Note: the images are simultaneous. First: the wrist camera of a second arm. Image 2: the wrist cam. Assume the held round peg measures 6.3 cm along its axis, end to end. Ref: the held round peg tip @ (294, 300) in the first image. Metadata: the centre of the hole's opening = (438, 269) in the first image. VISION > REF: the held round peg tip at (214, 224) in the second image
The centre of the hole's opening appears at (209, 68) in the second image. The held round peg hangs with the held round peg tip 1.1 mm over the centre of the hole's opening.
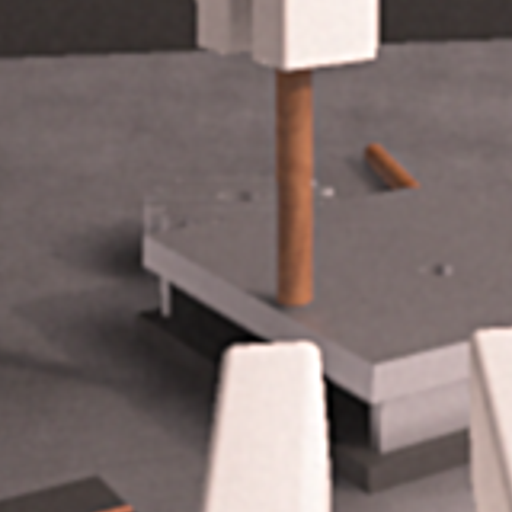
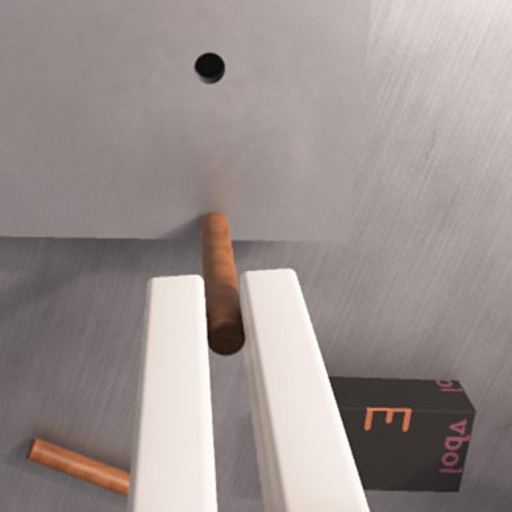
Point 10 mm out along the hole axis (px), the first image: (439, 227)
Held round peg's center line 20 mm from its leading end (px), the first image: (294, 208)
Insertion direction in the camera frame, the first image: [-0.02, 0.93, 0.36]
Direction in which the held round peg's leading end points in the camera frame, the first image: [-0.02, 0.93, 0.36]
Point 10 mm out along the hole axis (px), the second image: (211, 76)
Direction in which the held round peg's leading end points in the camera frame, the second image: [-0.05, -0.39, 0.92]
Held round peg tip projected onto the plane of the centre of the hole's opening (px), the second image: (214, 223)
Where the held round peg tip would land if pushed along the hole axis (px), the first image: (294, 305)
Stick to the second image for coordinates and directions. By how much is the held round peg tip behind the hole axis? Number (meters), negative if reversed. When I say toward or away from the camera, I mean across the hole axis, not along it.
0.0398
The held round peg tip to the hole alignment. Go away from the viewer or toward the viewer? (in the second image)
Toward
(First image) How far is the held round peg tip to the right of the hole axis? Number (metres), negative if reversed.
-0.0312
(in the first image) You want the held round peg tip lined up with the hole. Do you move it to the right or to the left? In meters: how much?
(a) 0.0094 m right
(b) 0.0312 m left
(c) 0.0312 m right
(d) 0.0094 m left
c
